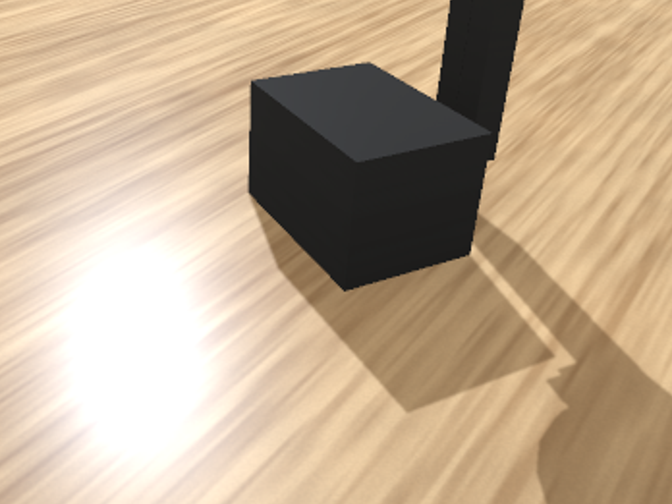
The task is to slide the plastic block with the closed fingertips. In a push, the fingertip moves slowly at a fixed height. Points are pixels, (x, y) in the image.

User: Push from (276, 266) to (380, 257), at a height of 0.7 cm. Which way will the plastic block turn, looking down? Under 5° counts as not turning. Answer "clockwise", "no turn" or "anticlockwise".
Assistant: anticlockwise

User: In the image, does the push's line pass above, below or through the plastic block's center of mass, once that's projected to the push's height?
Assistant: Below it

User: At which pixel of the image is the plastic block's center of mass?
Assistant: (358, 166)

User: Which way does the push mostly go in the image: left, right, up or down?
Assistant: right
